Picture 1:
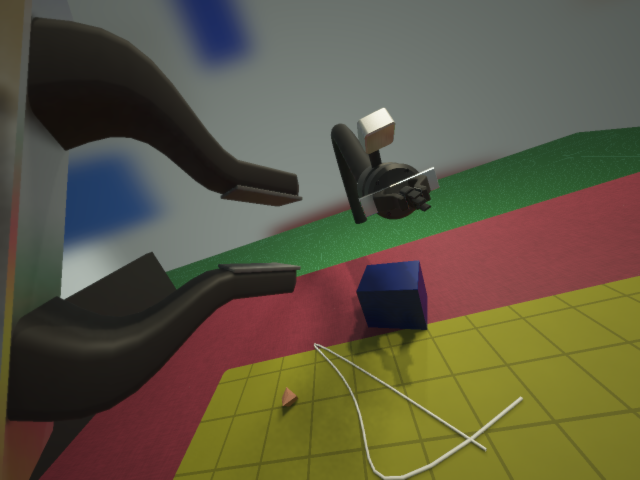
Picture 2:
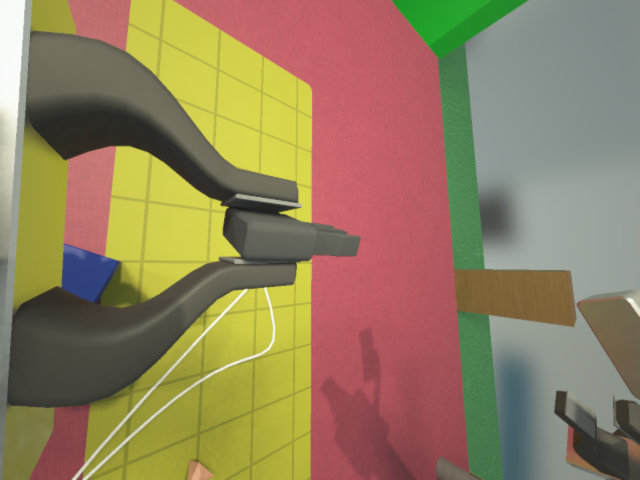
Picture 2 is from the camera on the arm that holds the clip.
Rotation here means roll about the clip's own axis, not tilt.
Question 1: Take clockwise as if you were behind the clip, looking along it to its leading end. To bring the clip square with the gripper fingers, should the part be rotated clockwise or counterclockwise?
Counterclockwise
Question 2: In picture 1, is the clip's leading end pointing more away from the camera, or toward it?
Toward
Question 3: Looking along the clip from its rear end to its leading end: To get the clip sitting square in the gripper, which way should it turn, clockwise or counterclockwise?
Counterclockwise
